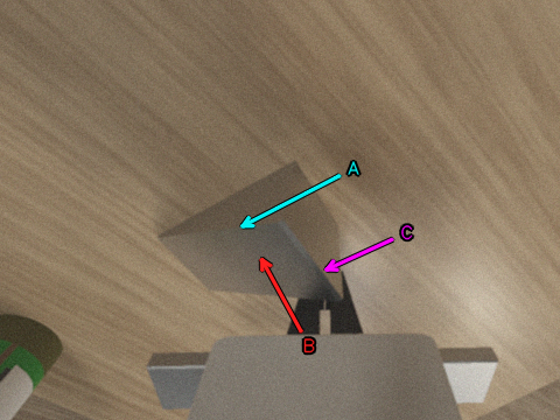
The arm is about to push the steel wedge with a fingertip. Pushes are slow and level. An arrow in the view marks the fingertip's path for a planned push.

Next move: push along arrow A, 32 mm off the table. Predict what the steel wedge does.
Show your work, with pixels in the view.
The push goes from (339, 176) to (242, 226).
In the view, it goes mostly left.
The center of mass is at (262, 239). Projected to the push's height, it's at (256, 262).
The push's line passes above the center of mass.
Pushing left, above the center of mass, turns it counterclockwise.
Answer: It slides, and turns counterclockwise by about 35° (seen from above).
